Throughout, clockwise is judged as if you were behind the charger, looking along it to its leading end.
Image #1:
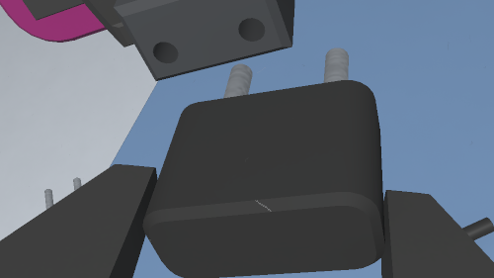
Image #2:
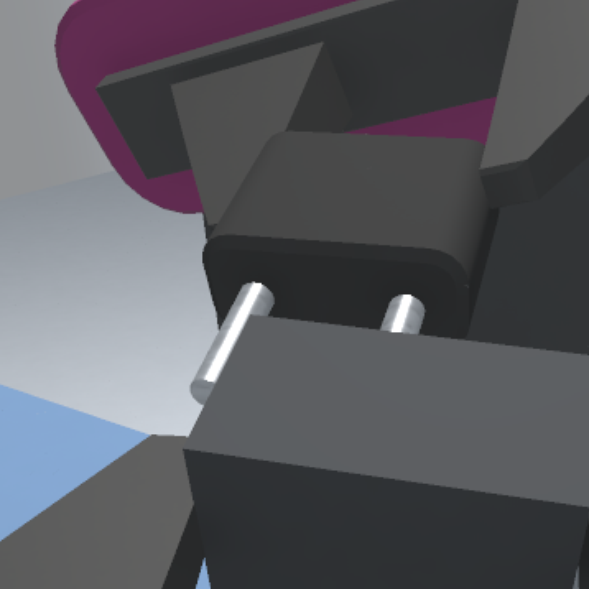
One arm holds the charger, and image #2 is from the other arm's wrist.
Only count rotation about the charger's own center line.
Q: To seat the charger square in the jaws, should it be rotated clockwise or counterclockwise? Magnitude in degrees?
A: Clockwise, 16 degrees
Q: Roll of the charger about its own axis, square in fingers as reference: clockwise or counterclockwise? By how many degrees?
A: Counterclockwise, 16 degrees
